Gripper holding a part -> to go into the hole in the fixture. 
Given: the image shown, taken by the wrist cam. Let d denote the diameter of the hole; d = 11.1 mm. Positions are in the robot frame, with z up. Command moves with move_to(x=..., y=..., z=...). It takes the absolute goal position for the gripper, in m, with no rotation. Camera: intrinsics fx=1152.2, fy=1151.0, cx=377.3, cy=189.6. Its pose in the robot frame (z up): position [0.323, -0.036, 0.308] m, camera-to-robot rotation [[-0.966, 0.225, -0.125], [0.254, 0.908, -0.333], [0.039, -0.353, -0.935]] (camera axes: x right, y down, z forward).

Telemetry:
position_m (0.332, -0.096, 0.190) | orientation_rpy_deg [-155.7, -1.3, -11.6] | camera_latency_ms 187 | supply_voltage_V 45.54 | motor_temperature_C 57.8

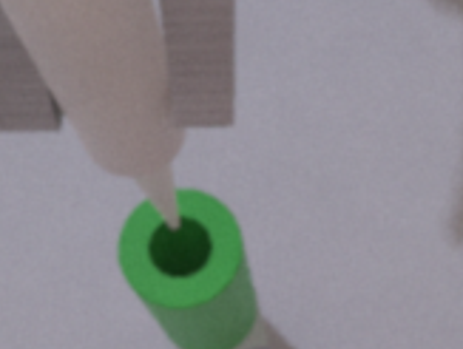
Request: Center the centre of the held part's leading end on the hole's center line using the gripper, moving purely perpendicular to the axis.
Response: move_to(x=0.333, y=-0.096, z=0.190)
